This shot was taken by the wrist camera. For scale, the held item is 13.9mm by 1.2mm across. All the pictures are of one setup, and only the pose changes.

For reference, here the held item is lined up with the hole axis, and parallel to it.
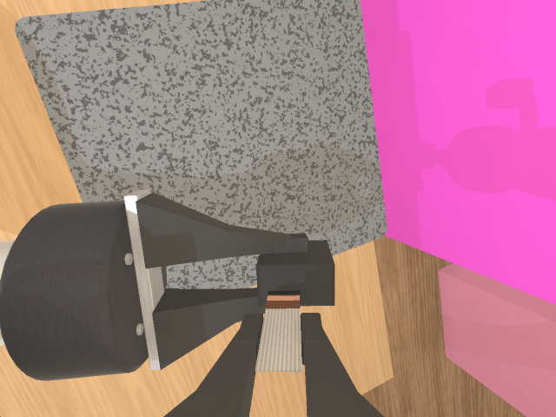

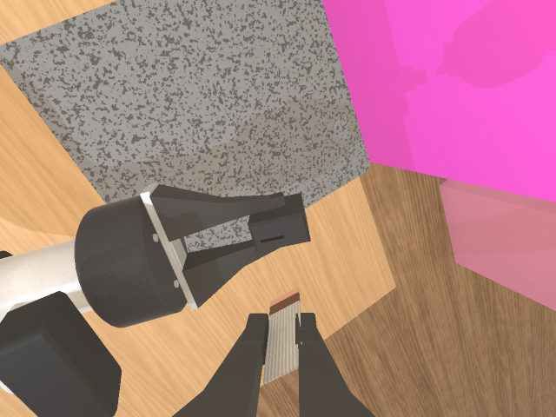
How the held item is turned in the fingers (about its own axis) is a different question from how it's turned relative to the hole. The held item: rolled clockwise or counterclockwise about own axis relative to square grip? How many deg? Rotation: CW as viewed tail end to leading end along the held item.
29° counterclockwise
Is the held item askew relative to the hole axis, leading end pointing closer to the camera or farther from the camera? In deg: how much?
8° farther
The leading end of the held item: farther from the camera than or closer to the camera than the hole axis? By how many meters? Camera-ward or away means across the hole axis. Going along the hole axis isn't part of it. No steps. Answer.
0.004 m closer
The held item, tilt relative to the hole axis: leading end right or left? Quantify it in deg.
1° right
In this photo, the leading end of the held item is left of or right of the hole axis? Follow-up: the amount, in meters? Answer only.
0.007 m right
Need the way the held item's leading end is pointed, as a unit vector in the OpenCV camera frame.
[0.03, -0.26, 0.96]

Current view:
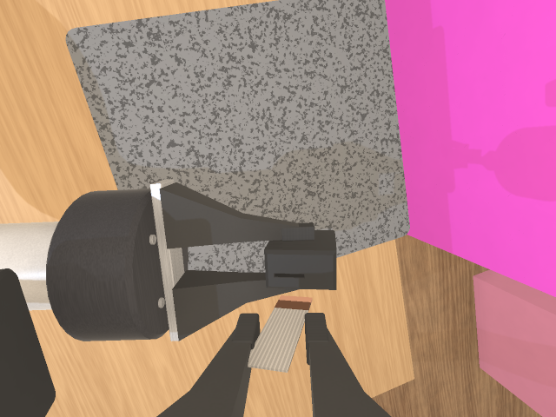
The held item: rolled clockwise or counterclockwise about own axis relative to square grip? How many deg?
2° counterclockwise
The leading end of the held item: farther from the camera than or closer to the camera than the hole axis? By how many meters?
0.001 m farther
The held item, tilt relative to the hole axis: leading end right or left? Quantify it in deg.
7° right
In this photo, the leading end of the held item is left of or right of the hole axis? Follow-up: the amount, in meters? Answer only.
0.006 m right
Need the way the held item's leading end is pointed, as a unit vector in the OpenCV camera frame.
[0.27, -0.21, 0.94]

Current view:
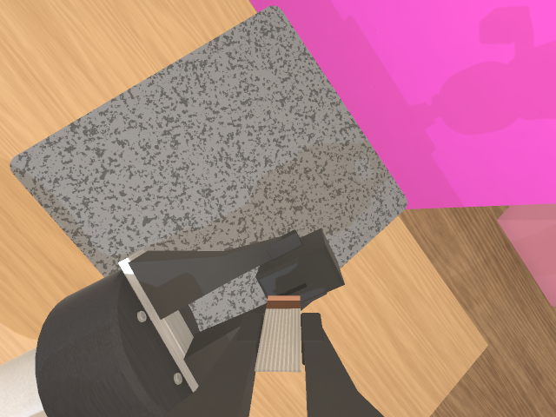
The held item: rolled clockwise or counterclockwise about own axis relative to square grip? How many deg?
0°
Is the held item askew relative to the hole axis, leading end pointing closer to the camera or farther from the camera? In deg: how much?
3° closer
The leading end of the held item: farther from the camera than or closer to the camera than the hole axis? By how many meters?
0.001 m farther
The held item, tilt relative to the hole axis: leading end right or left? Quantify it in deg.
2° left
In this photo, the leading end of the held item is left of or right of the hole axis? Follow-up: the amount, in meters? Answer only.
0.003 m left
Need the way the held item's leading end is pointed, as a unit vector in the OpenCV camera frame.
[0.06, -0.22, 0.97]

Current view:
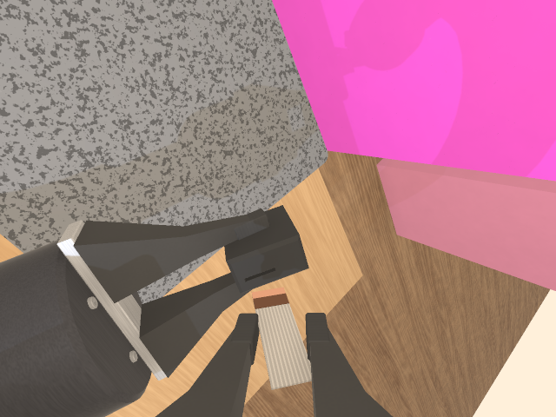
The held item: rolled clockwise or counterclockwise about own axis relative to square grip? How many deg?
2° clockwise
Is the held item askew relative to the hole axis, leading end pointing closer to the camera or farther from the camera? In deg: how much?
0°
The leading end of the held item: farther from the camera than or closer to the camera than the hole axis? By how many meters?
0.001 m farther
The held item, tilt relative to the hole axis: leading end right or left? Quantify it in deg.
0°
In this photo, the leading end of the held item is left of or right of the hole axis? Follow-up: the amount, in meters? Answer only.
0.001 m right
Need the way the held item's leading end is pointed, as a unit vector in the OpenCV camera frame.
[-0.21, -0.41, 0.89]

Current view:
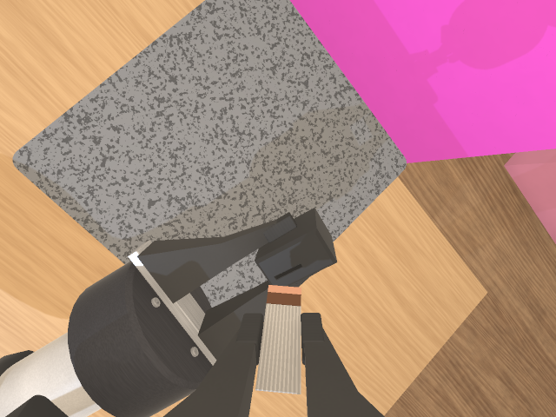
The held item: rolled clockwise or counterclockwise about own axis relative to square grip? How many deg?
6° clockwise
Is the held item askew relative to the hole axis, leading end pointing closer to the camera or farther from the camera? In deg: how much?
14° closer
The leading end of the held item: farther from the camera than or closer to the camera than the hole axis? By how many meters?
0.002 m closer
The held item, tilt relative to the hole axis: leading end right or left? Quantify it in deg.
2° left
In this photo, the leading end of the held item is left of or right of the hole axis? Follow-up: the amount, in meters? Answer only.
0.001 m left
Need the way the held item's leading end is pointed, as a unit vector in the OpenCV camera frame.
[0.07, -0.51, 0.86]

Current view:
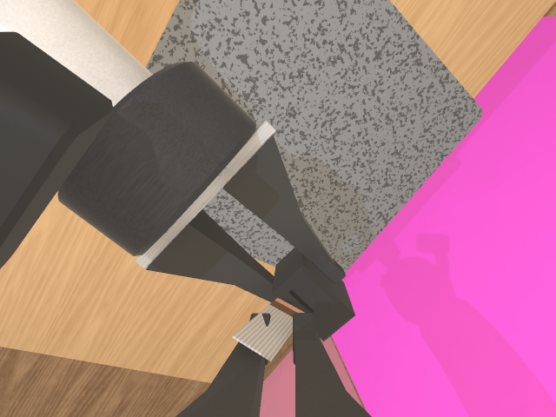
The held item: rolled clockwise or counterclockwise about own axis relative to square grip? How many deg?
25° clockwise
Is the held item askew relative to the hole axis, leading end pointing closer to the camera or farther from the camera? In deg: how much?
14° farther
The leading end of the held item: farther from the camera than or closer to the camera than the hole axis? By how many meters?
0.002 m closer
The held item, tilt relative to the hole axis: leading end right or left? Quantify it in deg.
15° right
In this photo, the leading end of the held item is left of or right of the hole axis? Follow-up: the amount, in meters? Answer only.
0.005 m left
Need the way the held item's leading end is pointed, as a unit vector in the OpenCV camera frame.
[0.31, 0.02, 0.95]

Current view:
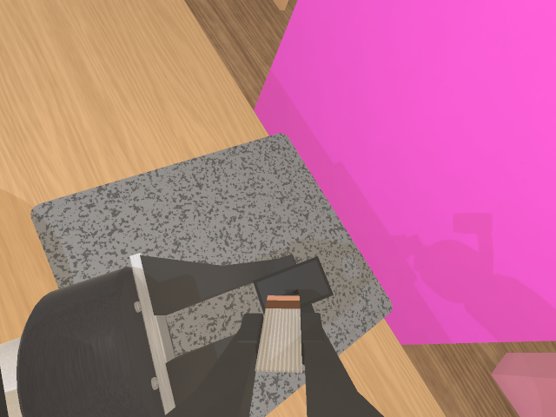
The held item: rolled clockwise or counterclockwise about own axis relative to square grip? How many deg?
2° clockwise
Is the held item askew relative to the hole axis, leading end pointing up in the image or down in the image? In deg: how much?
29° up
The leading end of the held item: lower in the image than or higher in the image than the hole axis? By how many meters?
0.000 m
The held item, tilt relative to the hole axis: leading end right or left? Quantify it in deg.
1° right
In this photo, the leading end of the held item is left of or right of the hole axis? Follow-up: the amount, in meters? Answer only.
0.000 m
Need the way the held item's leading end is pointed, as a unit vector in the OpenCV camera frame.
[0.05, -0.22, 0.97]
